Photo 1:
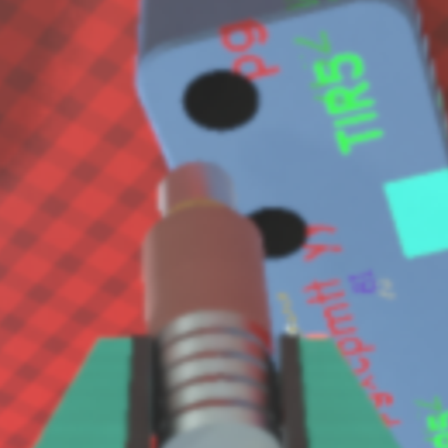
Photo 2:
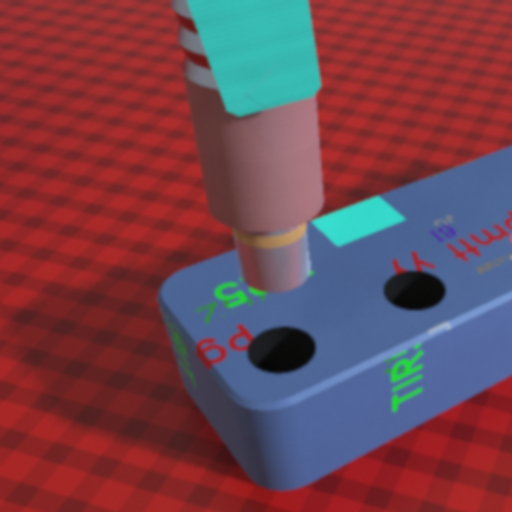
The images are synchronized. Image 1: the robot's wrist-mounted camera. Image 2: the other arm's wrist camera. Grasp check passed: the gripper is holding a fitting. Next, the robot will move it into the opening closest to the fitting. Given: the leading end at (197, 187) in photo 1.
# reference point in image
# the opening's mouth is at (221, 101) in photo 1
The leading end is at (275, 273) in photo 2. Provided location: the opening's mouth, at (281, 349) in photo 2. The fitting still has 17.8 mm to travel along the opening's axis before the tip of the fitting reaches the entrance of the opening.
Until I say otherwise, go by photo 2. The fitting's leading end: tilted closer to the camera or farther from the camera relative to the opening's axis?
closer

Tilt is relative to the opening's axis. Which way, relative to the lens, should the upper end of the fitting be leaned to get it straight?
Toward the lens

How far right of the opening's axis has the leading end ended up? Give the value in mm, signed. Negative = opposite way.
1

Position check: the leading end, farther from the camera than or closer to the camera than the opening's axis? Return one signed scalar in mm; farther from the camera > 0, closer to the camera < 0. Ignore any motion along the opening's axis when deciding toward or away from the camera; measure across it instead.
-3
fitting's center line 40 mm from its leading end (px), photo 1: (217, 426)
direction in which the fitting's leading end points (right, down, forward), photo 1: [-0.06, -0.69, 0.72]
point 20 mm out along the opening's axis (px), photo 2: (264, 248)
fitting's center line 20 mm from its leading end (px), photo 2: (258, 140)
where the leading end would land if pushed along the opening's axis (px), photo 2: (290, 362)
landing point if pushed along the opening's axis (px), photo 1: (197, 104)
